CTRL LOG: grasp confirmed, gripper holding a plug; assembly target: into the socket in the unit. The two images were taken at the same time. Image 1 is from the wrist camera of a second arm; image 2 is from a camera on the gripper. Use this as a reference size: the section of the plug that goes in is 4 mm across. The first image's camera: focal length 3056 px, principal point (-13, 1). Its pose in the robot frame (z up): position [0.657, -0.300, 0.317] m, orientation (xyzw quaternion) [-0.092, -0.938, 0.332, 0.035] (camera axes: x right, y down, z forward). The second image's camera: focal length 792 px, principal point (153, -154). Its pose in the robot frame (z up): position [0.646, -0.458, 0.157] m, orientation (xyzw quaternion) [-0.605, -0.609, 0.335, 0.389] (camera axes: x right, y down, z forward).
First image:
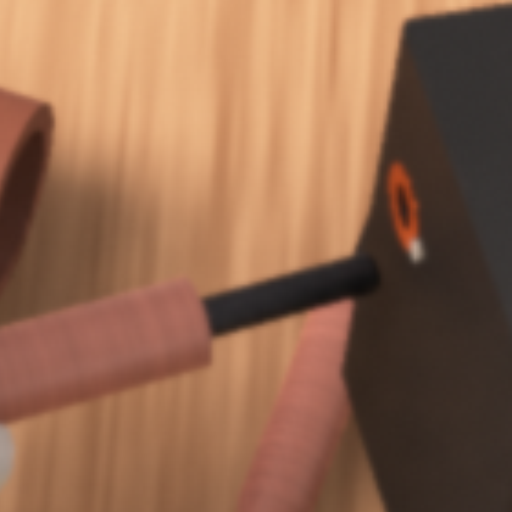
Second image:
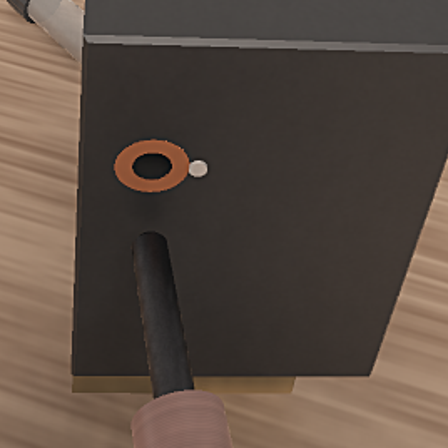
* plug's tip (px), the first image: (374, 270)
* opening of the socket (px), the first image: (403, 206)
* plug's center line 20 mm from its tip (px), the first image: (175, 327)
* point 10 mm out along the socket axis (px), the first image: (298, 223)
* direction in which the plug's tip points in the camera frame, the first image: [0.95, -0.24, 0.20]
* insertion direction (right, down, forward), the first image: [0.98, -0.15, 0.13]
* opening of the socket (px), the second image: (152, 166)
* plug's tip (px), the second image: (148, 239)
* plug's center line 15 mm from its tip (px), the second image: (172, 382)
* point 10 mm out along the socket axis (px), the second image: (155, 252)
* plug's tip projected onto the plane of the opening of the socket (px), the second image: (147, 225)
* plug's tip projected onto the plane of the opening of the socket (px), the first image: (392, 267)

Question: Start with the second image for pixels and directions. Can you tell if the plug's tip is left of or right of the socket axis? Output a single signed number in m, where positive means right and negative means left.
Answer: -0.0007

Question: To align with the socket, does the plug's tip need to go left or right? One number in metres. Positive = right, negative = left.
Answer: +0.0007

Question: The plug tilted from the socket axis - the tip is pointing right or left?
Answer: left

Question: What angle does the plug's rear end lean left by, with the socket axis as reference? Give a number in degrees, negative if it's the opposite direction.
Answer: -7

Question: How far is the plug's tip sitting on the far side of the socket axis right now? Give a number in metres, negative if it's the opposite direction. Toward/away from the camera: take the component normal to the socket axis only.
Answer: +0.0097

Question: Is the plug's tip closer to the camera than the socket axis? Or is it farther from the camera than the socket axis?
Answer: farther
